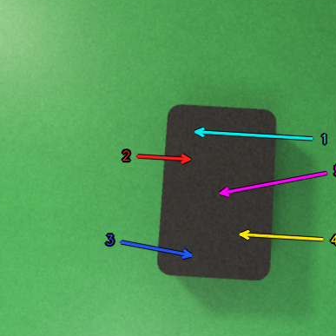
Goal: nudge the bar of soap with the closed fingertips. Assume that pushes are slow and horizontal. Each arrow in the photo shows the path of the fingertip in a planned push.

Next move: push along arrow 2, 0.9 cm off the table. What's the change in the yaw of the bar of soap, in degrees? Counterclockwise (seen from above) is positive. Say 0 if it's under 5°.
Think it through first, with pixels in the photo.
The push goes from (138, 156) to (189, 159).
In the photo, it goes mostly right.
The center of mass is at (217, 192).
The push's line passes above the center of mass.
Pushing right, above the center of mass, turns it clockwise.
Answer: -9
